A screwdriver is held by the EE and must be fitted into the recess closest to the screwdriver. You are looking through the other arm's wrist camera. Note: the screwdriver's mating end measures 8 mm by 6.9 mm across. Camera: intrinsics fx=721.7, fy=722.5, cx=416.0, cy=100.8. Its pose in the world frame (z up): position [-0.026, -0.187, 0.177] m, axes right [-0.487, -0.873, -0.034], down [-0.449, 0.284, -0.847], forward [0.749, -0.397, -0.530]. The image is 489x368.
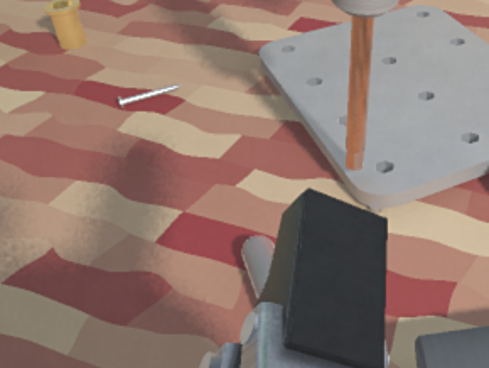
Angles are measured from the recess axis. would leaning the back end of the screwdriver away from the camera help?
yes
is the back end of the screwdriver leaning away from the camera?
no
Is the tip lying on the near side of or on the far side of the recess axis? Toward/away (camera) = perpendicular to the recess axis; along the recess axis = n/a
near side
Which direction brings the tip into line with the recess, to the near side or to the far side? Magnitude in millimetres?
far side, 3.2 mm
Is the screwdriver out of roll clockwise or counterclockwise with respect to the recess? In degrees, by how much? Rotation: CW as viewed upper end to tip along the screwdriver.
Can't tell exactly from this view: somewhere between 4° clockwise and 30° counterclockwise. I'd look again from closer, or from another side.
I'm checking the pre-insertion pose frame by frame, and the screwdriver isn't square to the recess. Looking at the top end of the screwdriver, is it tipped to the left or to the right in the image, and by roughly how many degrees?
To the right, about 7°
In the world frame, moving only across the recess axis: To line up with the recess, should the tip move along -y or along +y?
-y
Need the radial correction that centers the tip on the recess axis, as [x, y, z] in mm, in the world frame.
[-1.8, -12.5, 0.0]
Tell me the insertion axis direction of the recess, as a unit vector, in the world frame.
[0.00, 0.00, -1.00]
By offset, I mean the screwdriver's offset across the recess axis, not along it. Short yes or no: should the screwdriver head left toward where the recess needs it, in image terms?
No
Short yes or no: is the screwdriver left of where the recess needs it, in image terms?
Yes
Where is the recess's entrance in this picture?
(384, 166)
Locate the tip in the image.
(354, 165)
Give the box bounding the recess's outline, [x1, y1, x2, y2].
[374, 160, 393, 173]
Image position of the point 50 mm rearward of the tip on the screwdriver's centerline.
(360, 64)
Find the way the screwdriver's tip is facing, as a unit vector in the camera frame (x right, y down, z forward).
[-0.10, 0.80, 0.60]
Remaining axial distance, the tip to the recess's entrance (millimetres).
4.6 mm
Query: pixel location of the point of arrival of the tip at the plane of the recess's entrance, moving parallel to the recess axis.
(355, 174)
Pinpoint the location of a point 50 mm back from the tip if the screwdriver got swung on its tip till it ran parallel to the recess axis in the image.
(343, 58)
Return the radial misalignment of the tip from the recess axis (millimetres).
12.7 mm
